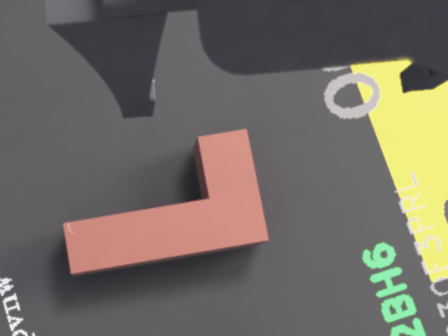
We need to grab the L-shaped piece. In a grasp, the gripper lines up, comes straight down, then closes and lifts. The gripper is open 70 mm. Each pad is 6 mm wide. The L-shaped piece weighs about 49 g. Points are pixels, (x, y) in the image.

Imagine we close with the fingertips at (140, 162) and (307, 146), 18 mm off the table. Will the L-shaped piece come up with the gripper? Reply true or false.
true
